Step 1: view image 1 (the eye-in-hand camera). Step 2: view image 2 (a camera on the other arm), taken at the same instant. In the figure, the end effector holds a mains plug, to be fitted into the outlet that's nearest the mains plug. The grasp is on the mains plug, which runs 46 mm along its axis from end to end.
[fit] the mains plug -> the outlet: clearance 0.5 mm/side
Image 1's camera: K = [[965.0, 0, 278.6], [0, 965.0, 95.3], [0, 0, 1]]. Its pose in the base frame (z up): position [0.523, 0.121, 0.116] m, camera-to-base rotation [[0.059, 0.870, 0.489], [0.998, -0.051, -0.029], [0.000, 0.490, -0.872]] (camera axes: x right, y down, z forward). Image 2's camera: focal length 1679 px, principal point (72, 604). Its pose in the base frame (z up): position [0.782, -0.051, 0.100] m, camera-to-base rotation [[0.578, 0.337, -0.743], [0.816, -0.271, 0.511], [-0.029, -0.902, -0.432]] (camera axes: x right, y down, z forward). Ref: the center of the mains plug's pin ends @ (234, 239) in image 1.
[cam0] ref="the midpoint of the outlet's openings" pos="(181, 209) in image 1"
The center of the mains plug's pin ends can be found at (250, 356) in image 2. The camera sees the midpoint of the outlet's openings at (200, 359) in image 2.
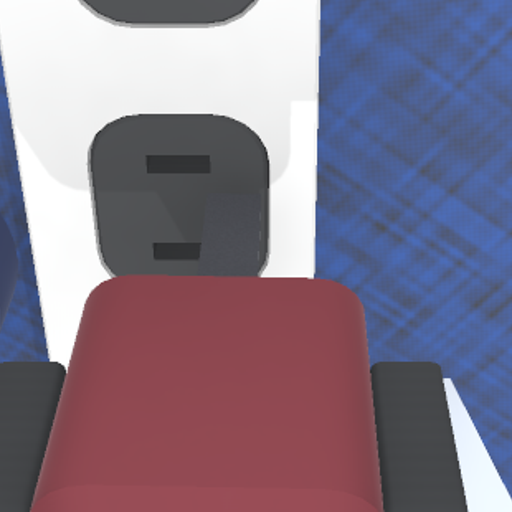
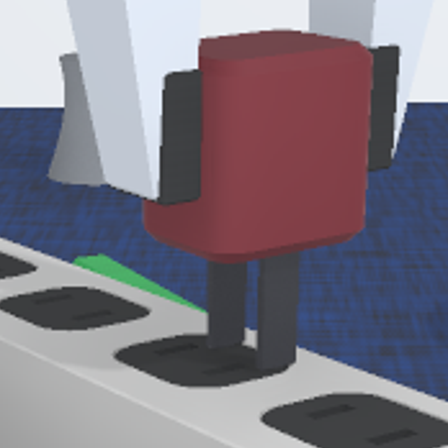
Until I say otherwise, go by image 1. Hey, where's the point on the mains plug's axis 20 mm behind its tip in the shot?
(225, 362)

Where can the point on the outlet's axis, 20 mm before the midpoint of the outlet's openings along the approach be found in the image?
(163, 326)

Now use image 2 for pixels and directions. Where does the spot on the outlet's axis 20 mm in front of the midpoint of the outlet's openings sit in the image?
(200, 228)

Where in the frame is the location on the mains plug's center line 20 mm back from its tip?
(253, 226)

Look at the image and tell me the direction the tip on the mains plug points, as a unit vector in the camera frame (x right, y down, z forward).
[0.03, 0.89, 0.45]

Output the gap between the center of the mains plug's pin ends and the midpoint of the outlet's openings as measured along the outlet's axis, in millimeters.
0.3

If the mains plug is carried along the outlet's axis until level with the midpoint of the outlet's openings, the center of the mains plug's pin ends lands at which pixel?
(250, 358)

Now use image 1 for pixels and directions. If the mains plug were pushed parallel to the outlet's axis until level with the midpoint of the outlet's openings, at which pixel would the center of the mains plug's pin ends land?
(235, 237)

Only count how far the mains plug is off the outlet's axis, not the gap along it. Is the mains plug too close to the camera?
No.

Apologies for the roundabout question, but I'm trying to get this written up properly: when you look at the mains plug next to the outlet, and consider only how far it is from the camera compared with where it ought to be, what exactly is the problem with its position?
It's too far from the camera
